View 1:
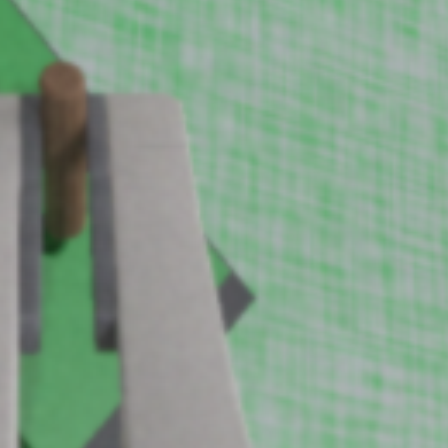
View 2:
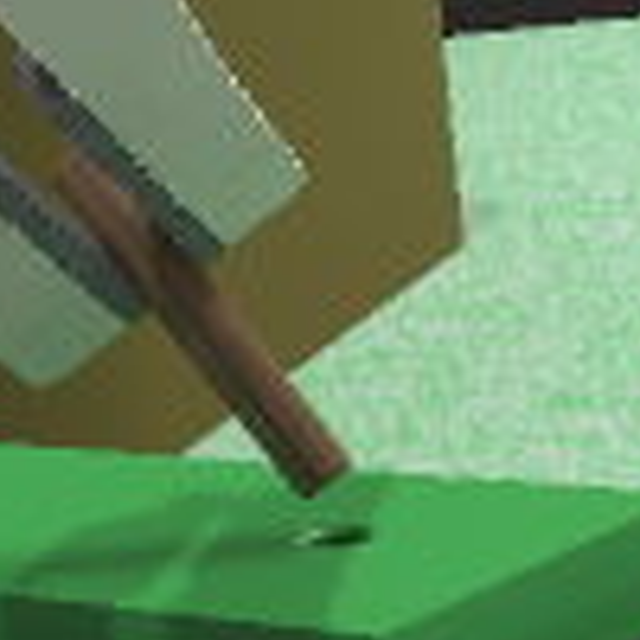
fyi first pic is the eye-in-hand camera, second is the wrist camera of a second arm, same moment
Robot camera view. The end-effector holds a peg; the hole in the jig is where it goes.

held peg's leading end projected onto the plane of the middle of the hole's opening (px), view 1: (47, 232)
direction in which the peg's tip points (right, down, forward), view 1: [0.04, 0.62, 0.79]
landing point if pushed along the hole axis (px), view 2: (336, 536)
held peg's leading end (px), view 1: (65, 223)
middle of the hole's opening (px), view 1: (47, 232)

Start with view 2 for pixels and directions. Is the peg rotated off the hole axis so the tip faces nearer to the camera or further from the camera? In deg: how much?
11° nearer

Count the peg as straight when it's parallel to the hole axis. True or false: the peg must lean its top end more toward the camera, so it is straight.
True
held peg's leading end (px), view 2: (329, 483)

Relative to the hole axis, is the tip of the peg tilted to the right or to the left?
right

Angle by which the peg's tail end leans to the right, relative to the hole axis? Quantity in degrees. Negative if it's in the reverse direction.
-31
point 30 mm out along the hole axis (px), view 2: (281, 65)
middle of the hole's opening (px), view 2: (336, 536)
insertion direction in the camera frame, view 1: [-0.49, 0.40, 0.78]
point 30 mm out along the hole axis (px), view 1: (220, 141)
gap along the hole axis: 4 mm

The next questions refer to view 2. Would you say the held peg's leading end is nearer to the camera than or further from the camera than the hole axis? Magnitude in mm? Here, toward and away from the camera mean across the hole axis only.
0 mm
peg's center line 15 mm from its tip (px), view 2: (182, 295)
